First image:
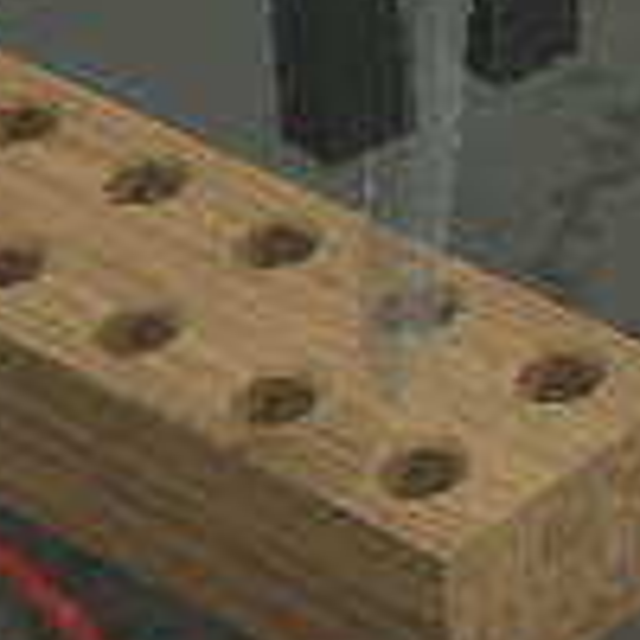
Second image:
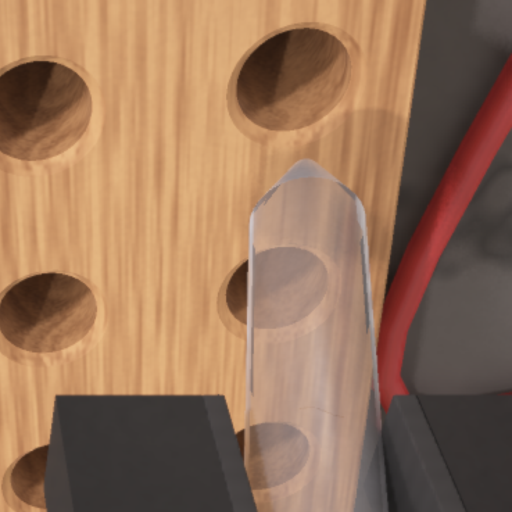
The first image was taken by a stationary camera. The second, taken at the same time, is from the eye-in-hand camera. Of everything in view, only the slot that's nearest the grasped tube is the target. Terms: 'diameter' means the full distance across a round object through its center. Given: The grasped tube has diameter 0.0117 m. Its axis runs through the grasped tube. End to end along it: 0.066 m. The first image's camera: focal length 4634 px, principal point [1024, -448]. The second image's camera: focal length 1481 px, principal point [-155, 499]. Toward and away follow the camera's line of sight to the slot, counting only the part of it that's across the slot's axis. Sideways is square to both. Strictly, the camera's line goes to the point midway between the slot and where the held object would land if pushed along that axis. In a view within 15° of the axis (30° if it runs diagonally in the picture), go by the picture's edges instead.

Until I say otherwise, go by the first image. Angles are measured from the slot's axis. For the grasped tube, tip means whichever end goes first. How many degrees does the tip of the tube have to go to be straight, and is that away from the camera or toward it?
8°, away from the camera

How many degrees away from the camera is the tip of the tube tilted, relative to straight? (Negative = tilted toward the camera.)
-8°

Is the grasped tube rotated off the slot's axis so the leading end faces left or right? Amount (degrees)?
8° left

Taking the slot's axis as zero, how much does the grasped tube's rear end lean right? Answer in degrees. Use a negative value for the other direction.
8

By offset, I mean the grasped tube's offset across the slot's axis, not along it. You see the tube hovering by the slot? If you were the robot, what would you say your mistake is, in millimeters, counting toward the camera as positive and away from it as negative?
-4.2 mm

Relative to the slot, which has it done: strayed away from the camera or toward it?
away

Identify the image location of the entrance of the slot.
[417, 466]

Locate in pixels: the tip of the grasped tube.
[388, 400]

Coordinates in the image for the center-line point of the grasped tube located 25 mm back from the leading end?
[404, 235]

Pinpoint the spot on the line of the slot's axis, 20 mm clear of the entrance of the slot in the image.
[409, 345]

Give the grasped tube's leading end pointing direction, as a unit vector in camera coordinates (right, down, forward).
[-0.12, 0.96, 0.26]

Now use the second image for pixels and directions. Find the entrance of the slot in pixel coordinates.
[296, 86]

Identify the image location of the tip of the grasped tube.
[305, 170]

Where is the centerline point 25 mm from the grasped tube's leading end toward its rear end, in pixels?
[309, 309]

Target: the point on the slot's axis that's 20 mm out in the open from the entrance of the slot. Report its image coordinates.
[339, 183]

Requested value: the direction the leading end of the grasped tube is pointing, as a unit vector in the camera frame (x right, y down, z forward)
[0.20, -0.70, 0.69]

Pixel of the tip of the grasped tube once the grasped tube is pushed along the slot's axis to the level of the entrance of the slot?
[288, 130]

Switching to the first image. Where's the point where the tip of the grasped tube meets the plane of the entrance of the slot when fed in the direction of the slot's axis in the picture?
[391, 450]
